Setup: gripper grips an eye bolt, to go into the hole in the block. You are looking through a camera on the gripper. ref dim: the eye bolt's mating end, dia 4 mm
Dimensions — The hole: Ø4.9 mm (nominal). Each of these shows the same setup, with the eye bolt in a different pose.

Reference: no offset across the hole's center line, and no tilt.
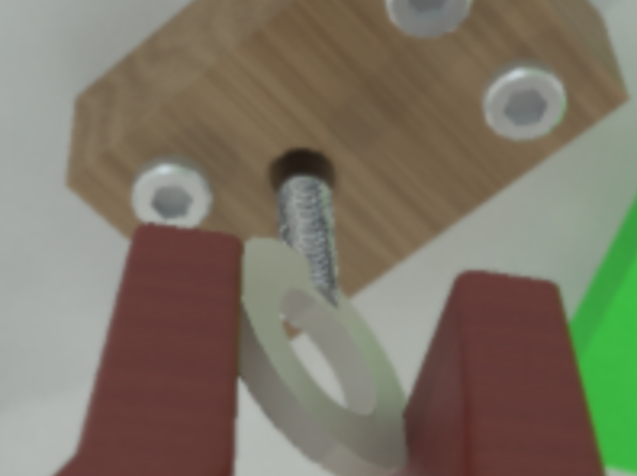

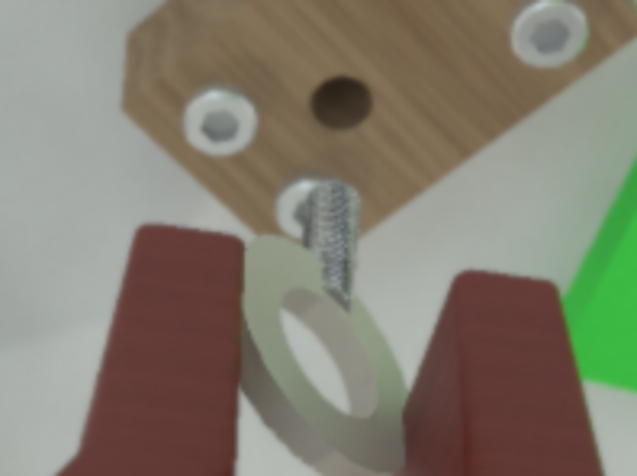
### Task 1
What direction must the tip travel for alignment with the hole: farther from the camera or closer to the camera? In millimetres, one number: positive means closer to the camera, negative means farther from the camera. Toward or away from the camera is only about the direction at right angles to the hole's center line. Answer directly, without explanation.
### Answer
-0.8
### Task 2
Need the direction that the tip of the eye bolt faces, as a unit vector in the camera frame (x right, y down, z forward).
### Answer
[0.07, -0.62, 0.78]

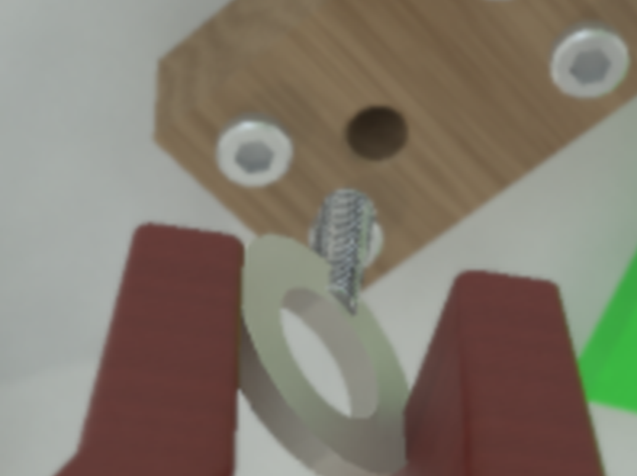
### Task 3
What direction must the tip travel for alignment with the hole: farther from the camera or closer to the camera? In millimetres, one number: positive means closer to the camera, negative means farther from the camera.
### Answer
-1.0
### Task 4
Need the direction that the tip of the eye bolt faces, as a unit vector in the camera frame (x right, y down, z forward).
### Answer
[0.12, -0.59, 0.80]

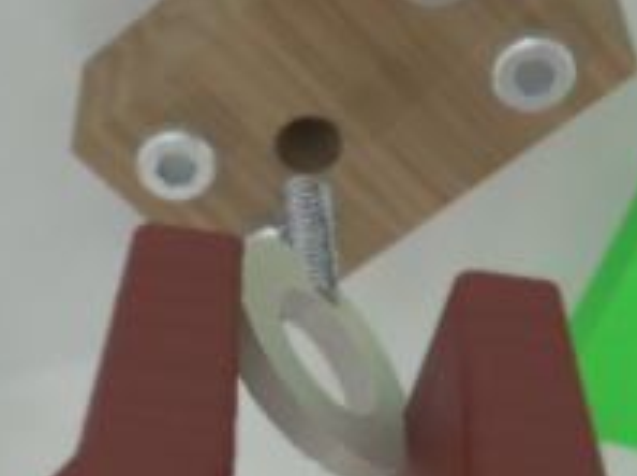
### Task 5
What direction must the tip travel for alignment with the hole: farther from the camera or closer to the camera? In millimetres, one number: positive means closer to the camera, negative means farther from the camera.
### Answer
+2.3
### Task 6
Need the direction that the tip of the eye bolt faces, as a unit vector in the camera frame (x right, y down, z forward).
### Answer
[-0.04, -0.63, 0.77]

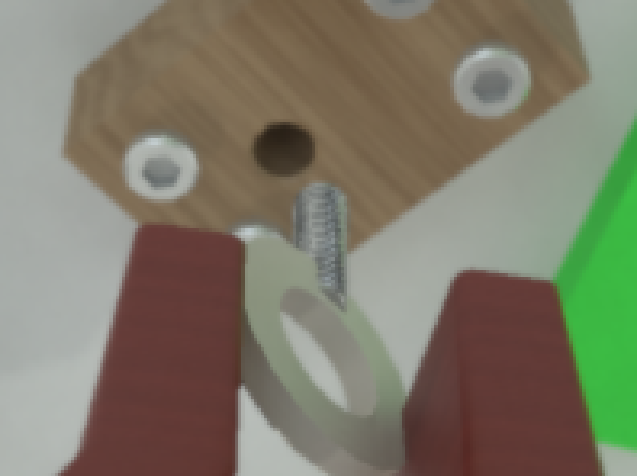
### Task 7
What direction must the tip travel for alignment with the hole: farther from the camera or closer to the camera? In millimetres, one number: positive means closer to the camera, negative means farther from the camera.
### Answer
-2.5
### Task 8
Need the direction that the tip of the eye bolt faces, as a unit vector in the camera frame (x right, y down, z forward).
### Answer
[0.02, -0.61, 0.79]

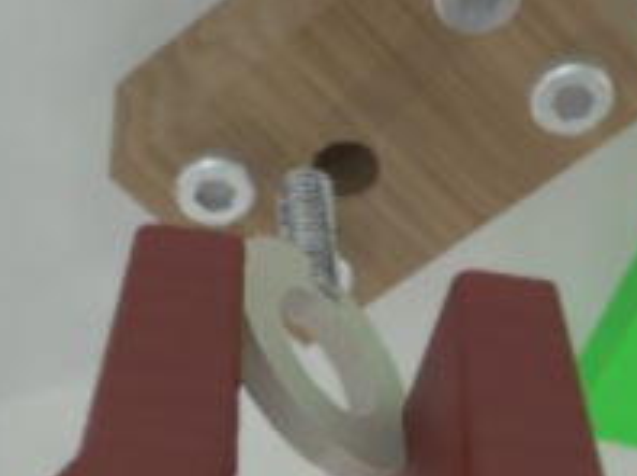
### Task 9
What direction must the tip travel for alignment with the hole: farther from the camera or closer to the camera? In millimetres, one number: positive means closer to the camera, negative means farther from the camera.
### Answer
-0.3
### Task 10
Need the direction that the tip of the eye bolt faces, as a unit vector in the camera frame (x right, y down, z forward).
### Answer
[-0.04, -0.66, 0.75]

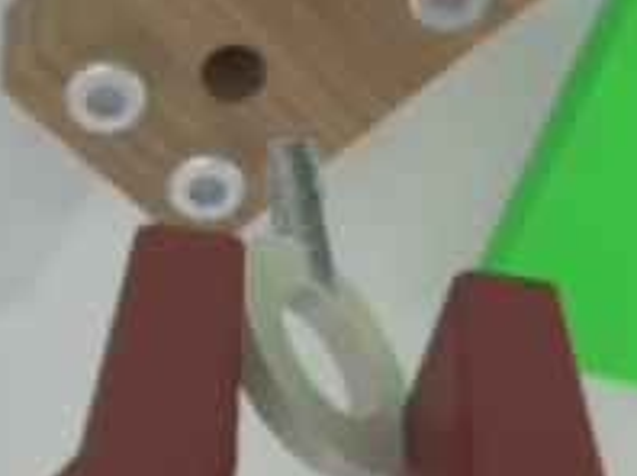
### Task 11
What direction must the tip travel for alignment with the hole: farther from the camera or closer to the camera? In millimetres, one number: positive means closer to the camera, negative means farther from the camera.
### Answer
+1.1
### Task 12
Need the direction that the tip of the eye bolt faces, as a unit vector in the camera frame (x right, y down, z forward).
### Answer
[-0.10, -0.77, 0.63]

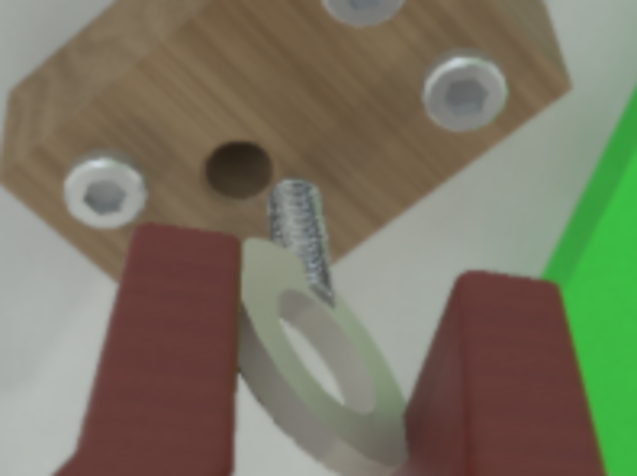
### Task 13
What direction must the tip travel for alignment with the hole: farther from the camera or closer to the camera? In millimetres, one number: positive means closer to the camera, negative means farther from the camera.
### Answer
+2.4
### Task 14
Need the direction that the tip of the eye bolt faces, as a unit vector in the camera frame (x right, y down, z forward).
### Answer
[-0.07, -0.63, 0.78]
